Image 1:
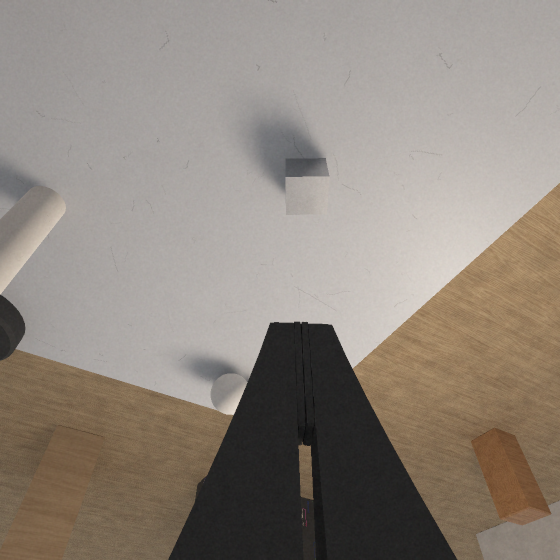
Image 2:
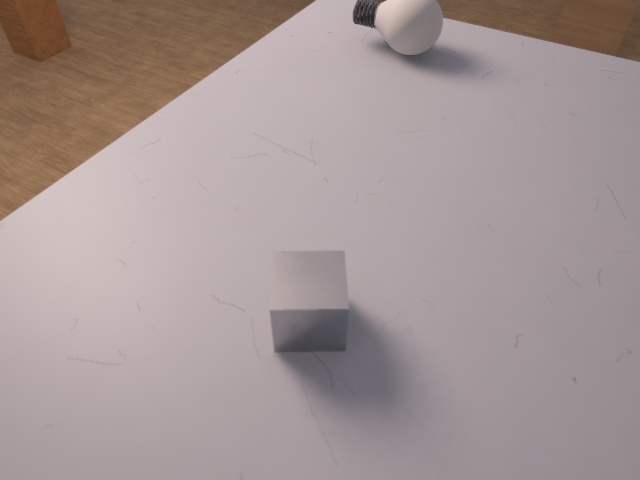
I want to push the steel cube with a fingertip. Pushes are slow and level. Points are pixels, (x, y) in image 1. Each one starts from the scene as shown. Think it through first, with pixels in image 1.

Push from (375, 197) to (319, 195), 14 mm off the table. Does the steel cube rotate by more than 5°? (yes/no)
Center of mass: (305, 186)
Looking along the push, its line passes 6 mm left of the center of mass.
Pushing on the left turns it clockwise.
Answer: yes

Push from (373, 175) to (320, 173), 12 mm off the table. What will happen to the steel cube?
Center of mass: (305, 186)
Looking along the push, its line passes 9 mm right of the center of mass.
Pushing on the right turns it counterclockwise.
Answer: It slides, and turns counterclockwise by about 25° (seen from above).

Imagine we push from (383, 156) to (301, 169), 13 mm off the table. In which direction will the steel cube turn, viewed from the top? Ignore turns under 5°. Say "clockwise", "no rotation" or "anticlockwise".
Center of mass: (305, 186)
Looking along the push, its line passes 12 mm right of the center of mass.
Pushing on the right turns it counterclockwise.
Answer: anticlockwise
